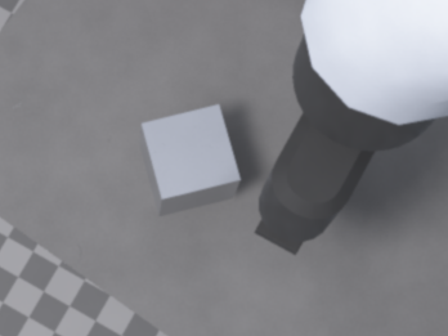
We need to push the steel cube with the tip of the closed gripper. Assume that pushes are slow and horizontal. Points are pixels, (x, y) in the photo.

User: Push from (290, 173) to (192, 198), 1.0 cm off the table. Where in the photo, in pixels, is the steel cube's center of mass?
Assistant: (188, 161)

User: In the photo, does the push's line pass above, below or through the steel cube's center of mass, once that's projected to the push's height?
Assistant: Below it

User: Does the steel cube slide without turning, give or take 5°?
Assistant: No
